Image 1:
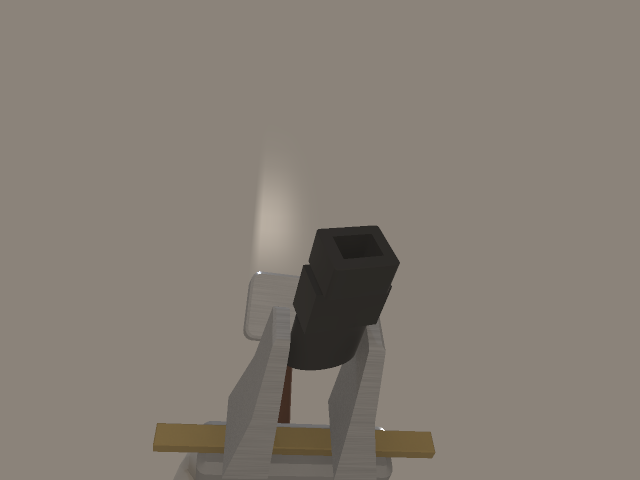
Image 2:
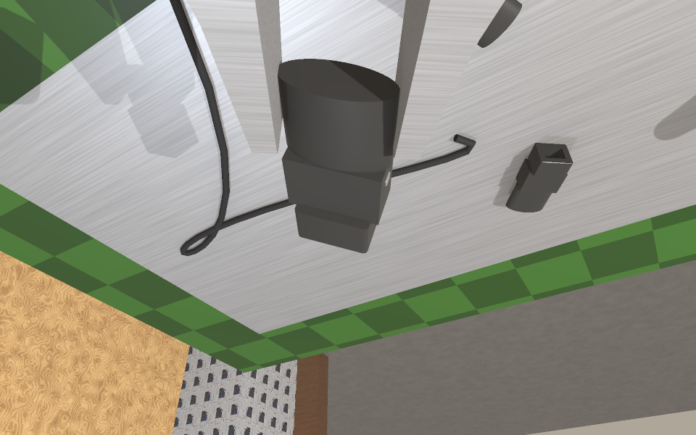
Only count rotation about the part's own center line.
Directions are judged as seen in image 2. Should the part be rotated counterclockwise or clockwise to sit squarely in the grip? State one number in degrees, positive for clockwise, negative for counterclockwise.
-16
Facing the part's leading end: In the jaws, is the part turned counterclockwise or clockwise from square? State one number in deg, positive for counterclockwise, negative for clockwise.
16
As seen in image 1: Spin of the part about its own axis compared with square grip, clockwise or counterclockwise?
Counterclockwise
